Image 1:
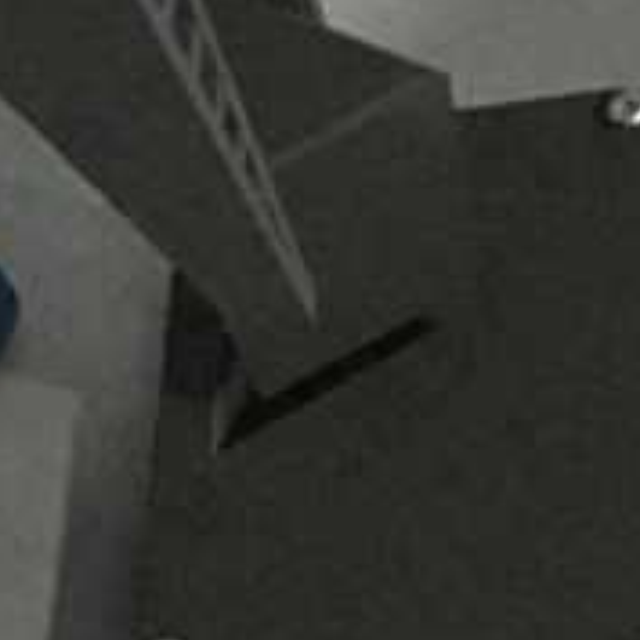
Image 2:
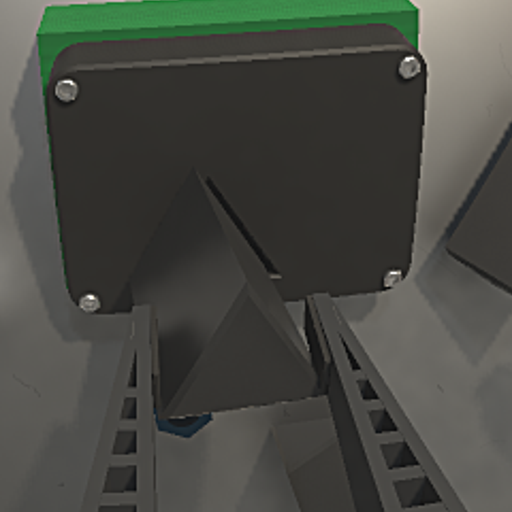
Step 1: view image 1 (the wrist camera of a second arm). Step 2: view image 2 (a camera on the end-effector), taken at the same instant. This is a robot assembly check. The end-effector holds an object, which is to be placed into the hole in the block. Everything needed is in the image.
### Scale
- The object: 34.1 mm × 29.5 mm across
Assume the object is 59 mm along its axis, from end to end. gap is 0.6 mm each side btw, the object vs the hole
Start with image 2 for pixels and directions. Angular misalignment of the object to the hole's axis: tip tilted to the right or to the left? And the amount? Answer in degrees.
left, 7°
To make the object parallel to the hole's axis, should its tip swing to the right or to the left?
right
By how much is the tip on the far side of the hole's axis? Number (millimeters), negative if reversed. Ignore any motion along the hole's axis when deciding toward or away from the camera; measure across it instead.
-8
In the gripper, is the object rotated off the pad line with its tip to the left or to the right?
left
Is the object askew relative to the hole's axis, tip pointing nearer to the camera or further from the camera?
further
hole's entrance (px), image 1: [292, 337]
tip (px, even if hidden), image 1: [338, 289]
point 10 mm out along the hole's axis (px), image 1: [273, 304]
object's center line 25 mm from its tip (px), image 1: [312, 213]
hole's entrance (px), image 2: [210, 249]
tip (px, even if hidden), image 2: [195, 236]
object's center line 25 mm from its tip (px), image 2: [214, 285]
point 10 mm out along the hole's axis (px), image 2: [213, 271]
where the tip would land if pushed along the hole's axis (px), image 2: [193, 224]
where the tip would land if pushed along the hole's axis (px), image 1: [348, 308]
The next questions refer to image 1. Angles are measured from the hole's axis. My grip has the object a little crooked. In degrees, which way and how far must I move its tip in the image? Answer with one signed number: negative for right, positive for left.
-3°
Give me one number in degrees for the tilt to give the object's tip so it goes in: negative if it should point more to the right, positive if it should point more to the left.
-3°
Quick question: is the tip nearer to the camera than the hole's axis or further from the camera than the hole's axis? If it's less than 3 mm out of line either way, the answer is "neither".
neither
